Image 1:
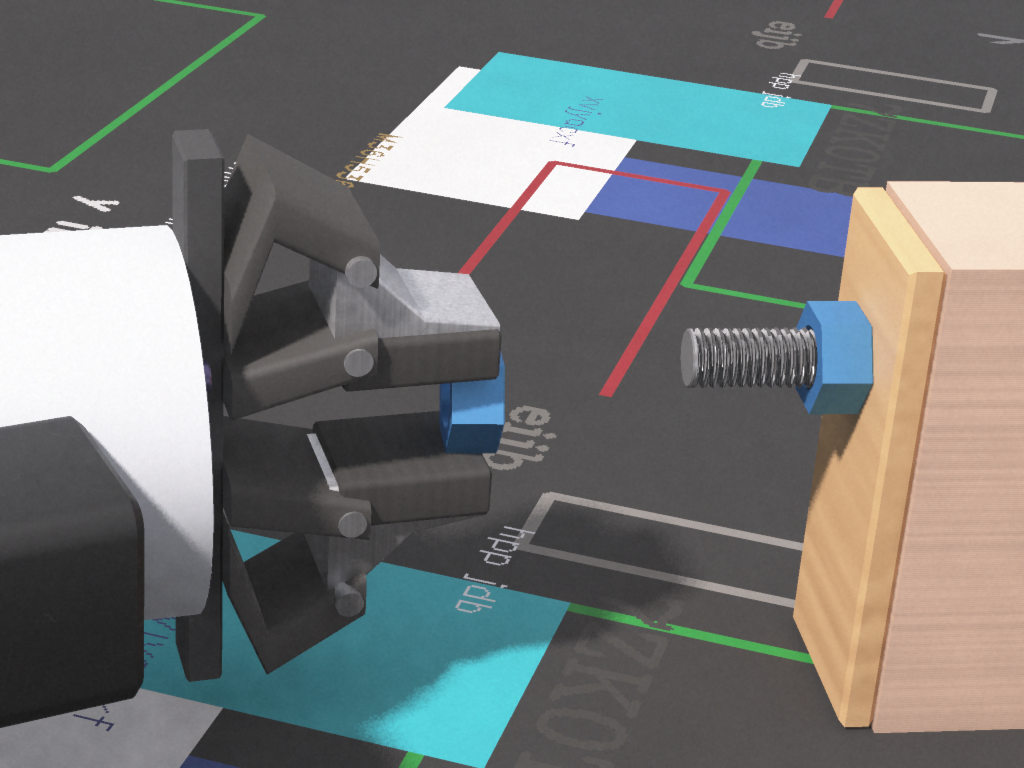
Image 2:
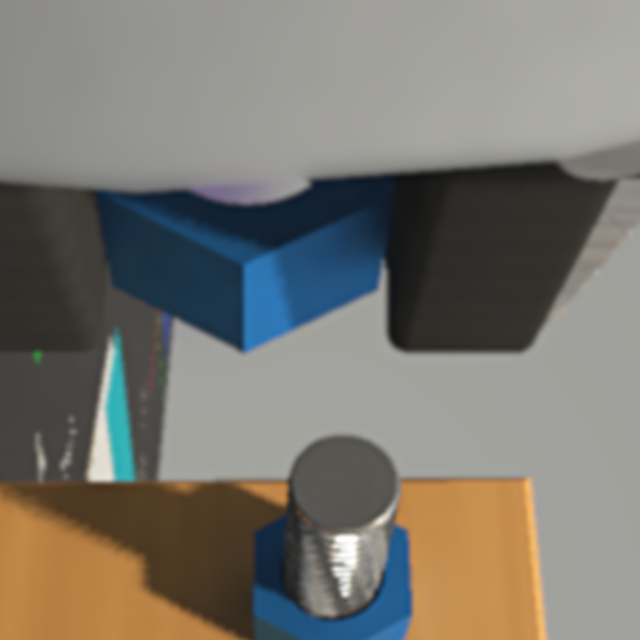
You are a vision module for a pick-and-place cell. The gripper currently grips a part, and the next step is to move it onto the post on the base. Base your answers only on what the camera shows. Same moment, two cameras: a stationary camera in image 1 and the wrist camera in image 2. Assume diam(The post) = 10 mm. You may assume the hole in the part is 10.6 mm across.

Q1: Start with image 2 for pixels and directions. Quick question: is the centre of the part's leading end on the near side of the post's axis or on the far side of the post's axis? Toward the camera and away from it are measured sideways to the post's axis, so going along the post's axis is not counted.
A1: Far side
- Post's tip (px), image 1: (686, 358)
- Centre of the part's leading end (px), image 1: (497, 396)
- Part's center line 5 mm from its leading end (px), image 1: (467, 396)
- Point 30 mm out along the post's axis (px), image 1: (503, 358)
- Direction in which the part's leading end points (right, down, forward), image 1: [0.99, 0.01, 0.15]
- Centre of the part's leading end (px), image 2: (246, 228)
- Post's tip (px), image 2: (344, 481)
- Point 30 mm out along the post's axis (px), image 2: (375, 257)
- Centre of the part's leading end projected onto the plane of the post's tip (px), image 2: (252, 460)
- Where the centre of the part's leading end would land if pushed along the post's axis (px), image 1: (679, 395)

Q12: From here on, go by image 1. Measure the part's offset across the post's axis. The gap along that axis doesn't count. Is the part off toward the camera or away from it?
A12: away
